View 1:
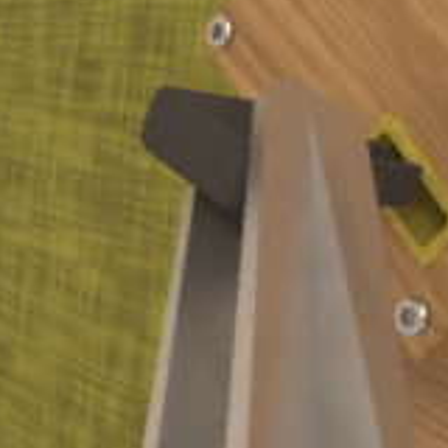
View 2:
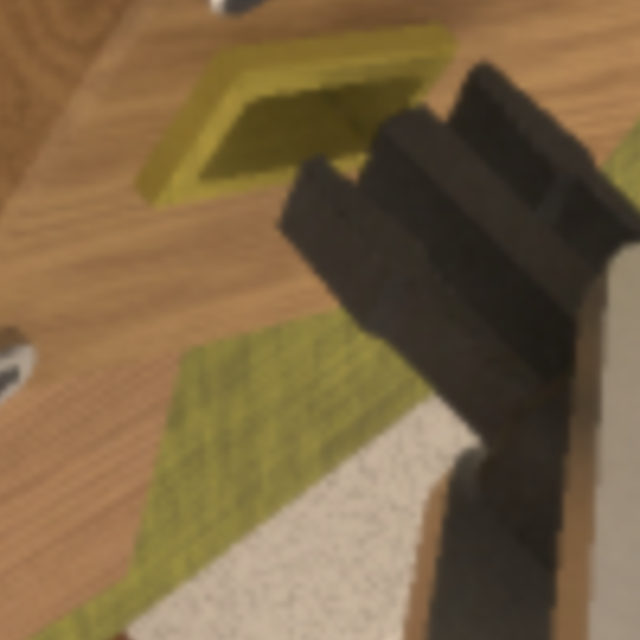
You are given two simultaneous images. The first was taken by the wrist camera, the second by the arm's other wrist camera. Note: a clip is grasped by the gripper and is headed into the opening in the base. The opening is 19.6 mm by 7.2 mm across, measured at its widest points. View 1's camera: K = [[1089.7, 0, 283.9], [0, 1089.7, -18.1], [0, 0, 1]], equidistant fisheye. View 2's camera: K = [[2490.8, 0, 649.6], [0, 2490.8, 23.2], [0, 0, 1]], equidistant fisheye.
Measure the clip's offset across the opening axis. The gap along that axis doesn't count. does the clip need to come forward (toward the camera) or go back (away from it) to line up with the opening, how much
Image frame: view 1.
forward, 4 mm

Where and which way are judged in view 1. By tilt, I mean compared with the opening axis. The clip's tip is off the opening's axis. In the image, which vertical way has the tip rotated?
Down

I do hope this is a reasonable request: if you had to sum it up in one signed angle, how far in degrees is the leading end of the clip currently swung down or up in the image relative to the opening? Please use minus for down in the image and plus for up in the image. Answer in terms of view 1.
-1.6°

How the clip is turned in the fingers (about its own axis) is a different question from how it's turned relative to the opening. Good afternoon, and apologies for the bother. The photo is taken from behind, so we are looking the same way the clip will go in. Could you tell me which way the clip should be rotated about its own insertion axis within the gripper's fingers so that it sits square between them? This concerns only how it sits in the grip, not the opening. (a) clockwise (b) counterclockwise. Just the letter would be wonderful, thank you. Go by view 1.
a

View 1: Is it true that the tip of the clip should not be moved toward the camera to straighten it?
Yes

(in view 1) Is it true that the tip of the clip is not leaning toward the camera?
No

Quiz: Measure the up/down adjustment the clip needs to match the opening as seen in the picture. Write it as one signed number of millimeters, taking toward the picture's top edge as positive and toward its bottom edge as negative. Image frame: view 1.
-4 mm

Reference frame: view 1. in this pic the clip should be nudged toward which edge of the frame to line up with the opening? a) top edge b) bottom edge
b

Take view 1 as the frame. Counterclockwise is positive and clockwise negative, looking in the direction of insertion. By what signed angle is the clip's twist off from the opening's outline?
+22.8°
